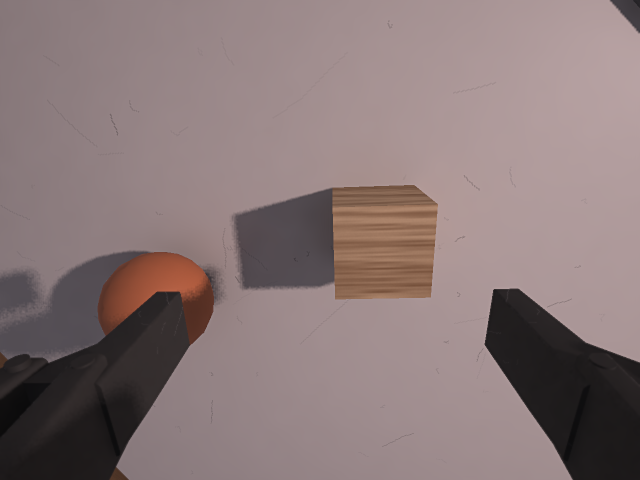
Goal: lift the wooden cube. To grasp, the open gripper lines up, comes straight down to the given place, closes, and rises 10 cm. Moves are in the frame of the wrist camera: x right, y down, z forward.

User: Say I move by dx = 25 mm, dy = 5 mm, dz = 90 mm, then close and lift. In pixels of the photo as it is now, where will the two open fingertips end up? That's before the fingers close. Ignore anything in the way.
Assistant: (285, 292) and (456, 291)

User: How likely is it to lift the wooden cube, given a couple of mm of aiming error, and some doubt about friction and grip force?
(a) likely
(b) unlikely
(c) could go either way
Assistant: b
